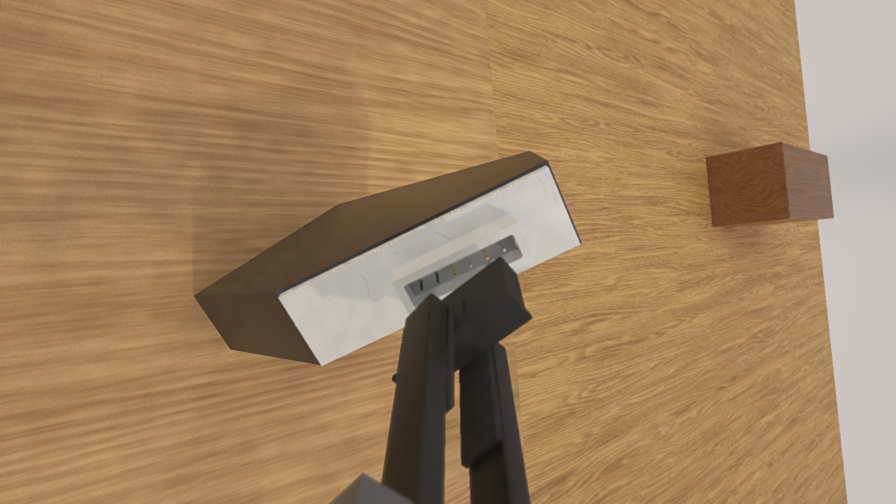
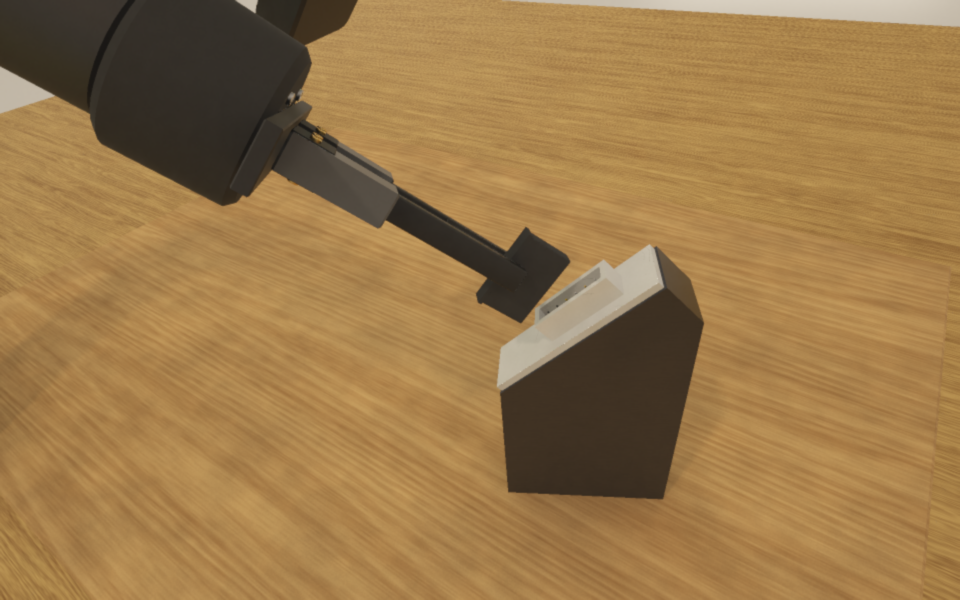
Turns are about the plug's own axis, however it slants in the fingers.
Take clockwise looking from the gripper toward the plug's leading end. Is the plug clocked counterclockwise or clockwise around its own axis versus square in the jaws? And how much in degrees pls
clockwise, 8.7 deg
